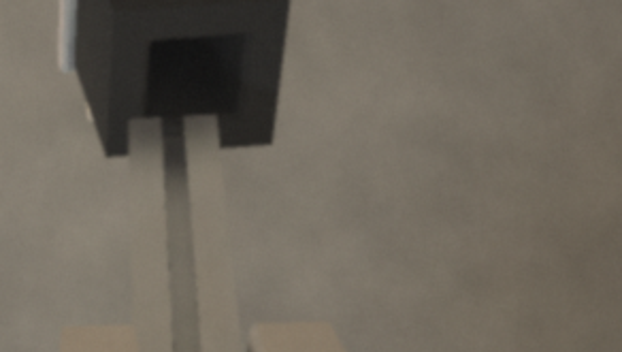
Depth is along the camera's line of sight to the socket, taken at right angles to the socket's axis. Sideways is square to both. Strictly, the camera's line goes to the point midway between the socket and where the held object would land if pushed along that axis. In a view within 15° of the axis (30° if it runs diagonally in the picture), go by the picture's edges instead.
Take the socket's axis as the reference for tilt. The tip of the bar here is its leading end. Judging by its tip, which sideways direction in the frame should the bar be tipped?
Left
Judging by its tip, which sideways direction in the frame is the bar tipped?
Right
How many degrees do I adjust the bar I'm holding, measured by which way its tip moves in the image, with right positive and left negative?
-11°
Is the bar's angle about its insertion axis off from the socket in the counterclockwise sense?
Yes.
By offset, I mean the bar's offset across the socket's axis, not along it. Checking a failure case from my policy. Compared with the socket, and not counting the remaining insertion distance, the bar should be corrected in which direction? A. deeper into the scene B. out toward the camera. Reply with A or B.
B
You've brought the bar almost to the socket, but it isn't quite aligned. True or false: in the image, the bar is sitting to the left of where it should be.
True
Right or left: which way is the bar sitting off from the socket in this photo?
left
